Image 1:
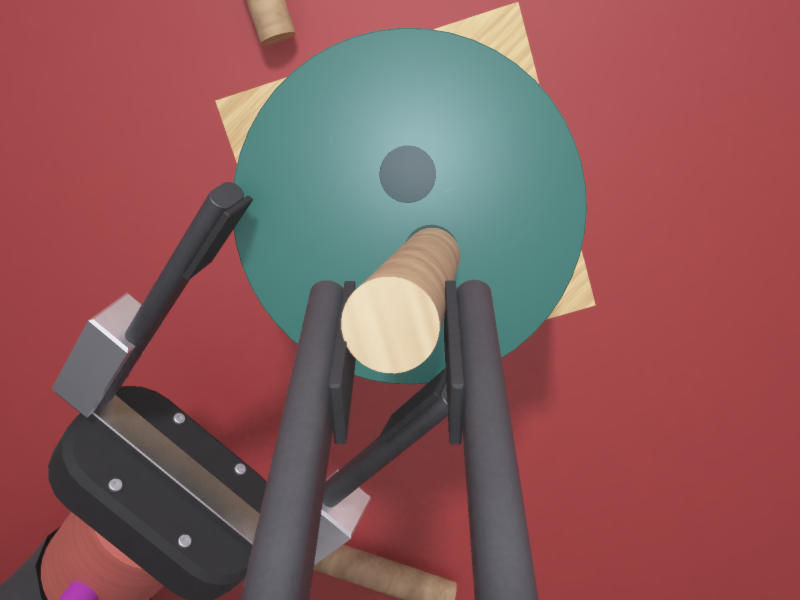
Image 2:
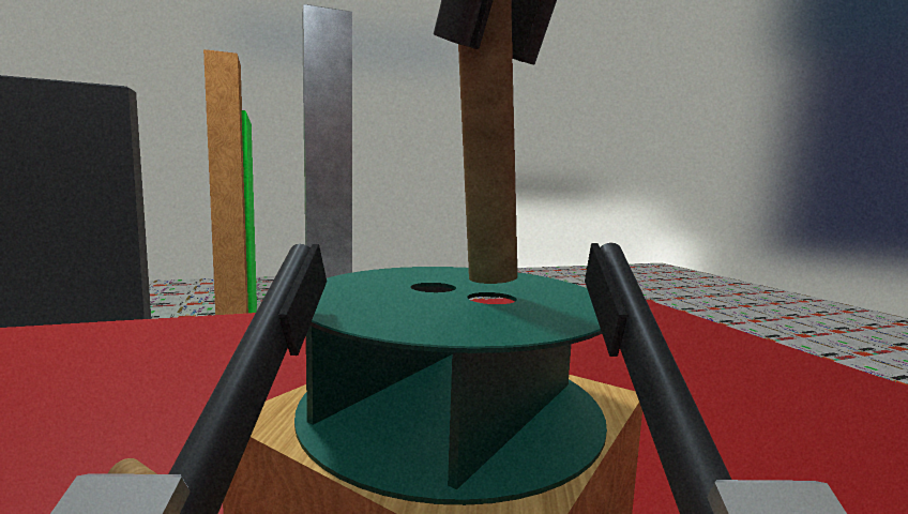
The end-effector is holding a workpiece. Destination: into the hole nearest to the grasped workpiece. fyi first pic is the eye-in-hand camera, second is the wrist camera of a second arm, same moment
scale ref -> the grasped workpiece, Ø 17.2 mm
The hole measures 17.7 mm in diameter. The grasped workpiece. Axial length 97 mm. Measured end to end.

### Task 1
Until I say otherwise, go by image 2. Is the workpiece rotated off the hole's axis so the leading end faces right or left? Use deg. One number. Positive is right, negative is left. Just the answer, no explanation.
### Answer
5

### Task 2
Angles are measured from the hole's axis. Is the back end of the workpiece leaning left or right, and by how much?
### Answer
Left, 5°

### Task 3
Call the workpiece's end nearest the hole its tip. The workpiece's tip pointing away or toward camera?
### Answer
away

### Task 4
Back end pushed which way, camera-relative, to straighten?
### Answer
Away from the camera.

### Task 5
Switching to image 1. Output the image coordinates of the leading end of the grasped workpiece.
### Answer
(432, 255)

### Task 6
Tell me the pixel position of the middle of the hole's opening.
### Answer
(431, 252)

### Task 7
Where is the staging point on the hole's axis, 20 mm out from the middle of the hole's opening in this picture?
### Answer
(432, 262)

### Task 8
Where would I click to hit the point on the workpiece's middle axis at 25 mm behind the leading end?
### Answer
(425, 267)

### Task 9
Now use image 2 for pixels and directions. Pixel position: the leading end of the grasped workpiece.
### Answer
(493, 277)

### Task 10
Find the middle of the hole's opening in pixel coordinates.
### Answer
(491, 297)

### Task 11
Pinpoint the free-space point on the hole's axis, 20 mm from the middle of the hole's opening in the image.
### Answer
(494, 242)

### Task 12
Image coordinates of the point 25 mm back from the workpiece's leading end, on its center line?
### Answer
(490, 206)

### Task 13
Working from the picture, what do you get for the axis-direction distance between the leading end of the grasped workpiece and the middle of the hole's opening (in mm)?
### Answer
7.4

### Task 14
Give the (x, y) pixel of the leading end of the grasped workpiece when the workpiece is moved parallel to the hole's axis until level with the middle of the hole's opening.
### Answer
(492, 297)

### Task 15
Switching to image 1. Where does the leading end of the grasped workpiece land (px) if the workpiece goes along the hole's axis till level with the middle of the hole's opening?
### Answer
(431, 252)
